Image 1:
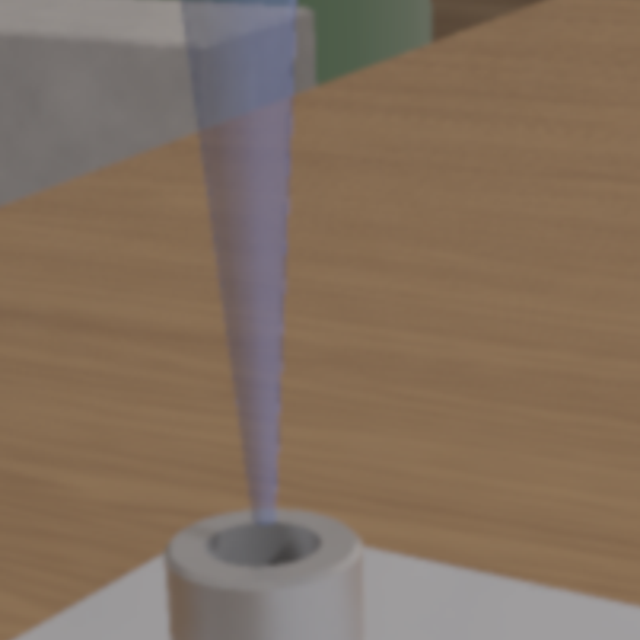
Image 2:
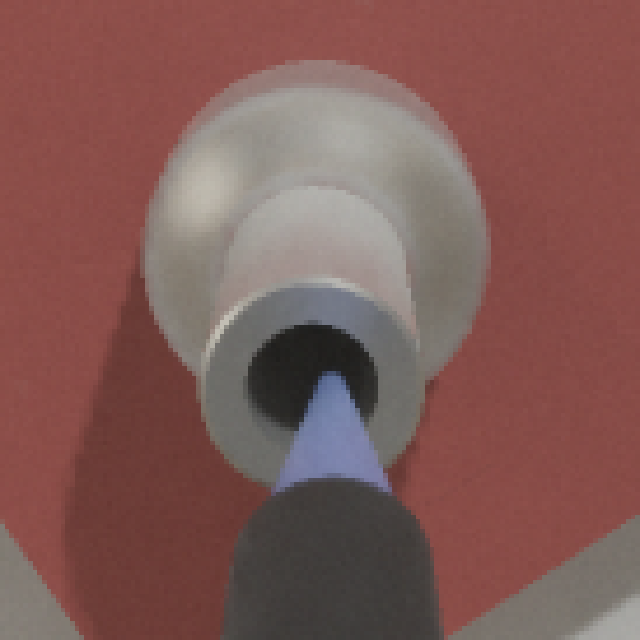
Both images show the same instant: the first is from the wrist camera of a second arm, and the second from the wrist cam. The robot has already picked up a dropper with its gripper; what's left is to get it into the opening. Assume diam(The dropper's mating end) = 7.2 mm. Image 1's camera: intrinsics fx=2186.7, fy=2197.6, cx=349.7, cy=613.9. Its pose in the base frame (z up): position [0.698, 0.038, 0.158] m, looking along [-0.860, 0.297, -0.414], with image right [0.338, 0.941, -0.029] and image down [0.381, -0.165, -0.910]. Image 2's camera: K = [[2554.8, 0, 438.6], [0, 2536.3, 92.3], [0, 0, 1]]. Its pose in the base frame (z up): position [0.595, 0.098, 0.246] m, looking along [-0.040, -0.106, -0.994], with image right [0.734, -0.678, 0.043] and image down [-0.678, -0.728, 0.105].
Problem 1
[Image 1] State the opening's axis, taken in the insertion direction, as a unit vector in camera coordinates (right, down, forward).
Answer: [0.03, 0.91, 0.41]

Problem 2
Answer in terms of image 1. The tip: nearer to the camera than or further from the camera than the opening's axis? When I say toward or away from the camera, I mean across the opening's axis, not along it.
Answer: Nearer

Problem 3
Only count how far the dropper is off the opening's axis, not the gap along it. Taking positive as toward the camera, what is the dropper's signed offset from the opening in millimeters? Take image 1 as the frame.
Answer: +1.3 mm

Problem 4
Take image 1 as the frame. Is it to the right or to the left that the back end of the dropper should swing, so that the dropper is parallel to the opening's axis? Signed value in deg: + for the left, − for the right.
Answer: 0.0

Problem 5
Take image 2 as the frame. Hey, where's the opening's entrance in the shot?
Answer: (312, 388)

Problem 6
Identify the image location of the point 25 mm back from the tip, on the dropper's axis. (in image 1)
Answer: (244, 125)

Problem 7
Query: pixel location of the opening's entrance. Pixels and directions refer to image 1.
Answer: (263, 544)

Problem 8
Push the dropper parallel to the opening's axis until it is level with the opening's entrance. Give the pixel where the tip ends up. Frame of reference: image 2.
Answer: (331, 376)

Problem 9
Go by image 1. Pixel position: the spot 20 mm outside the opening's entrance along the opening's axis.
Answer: (248, 239)

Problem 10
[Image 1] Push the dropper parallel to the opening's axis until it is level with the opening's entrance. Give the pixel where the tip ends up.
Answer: (265, 551)

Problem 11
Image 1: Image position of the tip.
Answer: (263, 520)

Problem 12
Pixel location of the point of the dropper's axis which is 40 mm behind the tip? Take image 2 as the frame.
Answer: (332, 601)

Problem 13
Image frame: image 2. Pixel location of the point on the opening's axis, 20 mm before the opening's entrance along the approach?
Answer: (309, 478)

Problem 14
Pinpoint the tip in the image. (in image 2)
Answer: (331, 384)
